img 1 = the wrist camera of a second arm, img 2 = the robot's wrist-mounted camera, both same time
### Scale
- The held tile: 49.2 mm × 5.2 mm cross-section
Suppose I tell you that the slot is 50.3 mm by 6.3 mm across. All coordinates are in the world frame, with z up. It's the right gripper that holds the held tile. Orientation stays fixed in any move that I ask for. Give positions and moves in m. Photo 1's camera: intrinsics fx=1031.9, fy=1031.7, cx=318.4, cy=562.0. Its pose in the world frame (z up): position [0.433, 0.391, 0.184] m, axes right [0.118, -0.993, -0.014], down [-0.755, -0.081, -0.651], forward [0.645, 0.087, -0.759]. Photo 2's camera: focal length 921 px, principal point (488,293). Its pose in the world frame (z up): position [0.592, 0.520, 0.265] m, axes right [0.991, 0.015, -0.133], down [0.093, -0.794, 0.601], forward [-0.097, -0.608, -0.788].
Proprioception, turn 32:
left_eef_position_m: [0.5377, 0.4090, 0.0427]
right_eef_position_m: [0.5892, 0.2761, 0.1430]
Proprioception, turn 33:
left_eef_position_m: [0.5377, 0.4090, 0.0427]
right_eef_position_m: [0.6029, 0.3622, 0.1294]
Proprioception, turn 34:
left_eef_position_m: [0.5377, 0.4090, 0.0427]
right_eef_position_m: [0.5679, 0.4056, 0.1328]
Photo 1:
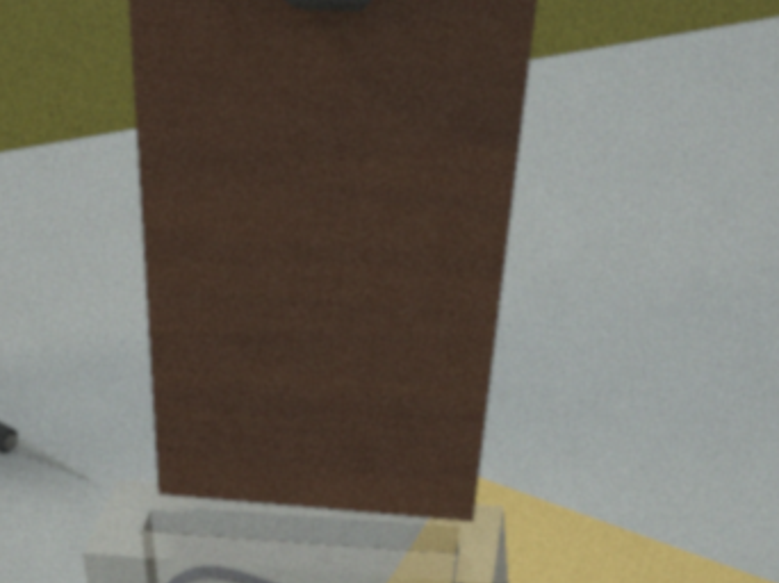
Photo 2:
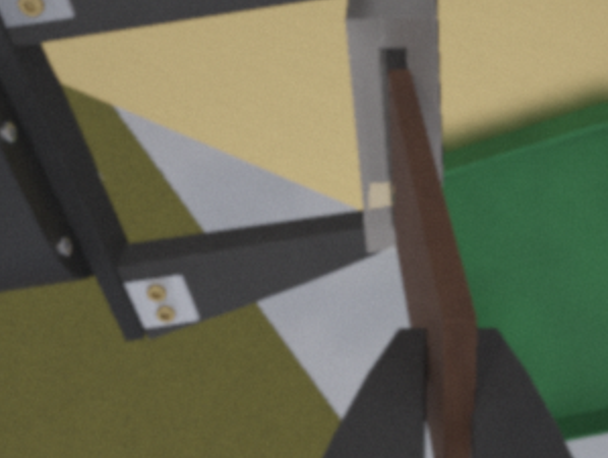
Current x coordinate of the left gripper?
0.5377
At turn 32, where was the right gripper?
[0.5892, 0.2761, 0.1430]
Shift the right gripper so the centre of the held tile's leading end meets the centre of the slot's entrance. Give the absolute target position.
[0.5662, 0.4079, 0.1280]
